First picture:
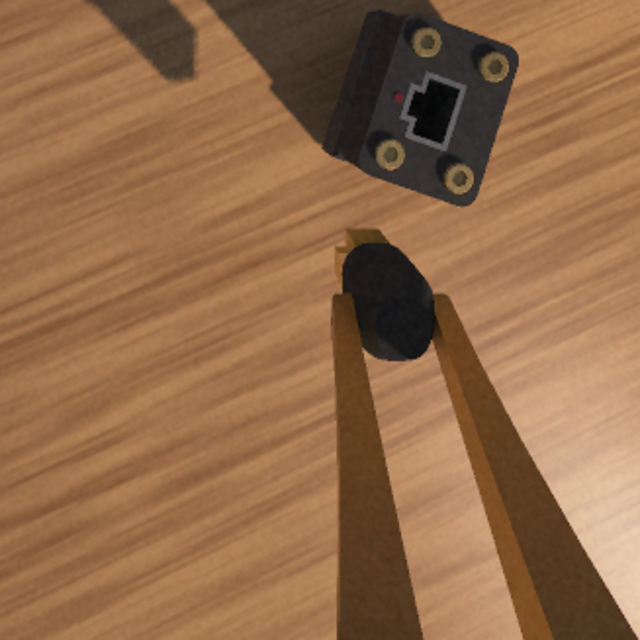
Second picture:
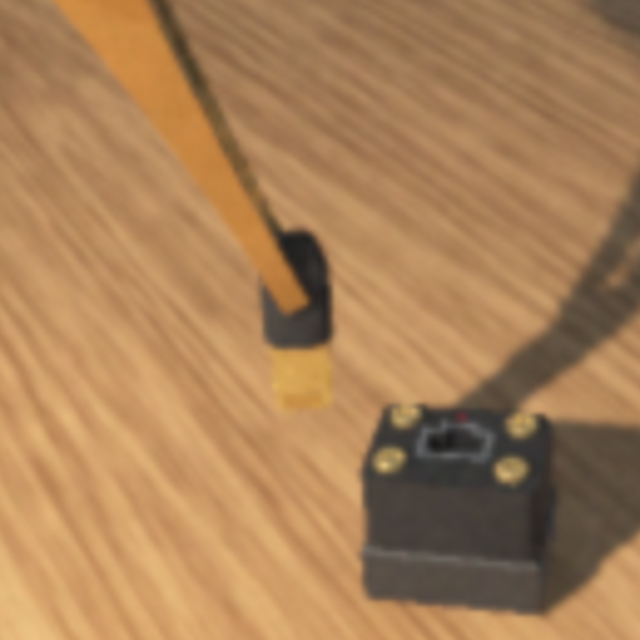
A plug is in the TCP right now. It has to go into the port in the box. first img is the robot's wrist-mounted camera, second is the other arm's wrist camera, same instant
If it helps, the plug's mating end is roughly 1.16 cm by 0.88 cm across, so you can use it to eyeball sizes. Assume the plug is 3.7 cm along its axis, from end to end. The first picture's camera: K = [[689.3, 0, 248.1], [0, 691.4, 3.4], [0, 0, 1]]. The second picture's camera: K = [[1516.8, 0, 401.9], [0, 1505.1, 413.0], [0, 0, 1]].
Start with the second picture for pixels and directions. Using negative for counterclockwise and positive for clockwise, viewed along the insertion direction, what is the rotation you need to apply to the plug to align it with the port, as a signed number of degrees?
+19°
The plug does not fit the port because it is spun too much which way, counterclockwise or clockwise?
counterclockwise
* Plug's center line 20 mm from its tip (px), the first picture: (381, 291)
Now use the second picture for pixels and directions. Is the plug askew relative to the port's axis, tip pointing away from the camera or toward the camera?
Toward
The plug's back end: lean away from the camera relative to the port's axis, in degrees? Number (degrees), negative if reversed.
5
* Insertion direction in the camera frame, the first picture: [-0.09, 0.06, 0.99]
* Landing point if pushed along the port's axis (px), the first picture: (358, 254)
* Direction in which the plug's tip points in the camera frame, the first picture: [0.00, 0.09, 1.00]
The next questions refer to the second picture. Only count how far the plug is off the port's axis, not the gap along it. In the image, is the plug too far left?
Yes
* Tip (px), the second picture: (304, 402)
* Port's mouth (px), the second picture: (455, 443)
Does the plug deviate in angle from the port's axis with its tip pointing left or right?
Left
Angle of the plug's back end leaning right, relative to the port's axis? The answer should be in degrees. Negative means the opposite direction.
2
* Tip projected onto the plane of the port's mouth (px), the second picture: (305, 413)
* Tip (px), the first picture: (362, 258)
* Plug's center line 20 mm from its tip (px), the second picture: (297, 314)
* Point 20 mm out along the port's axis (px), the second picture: (451, 359)
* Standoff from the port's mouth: 2.8 mm
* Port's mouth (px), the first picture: (436, 111)
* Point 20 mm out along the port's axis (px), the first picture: (476, 122)
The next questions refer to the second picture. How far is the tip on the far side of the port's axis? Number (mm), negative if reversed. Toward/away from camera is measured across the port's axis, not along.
14.5
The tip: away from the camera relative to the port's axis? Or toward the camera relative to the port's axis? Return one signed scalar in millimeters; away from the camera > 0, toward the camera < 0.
14.5
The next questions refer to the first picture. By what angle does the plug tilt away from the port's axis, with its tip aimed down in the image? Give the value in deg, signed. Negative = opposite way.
2
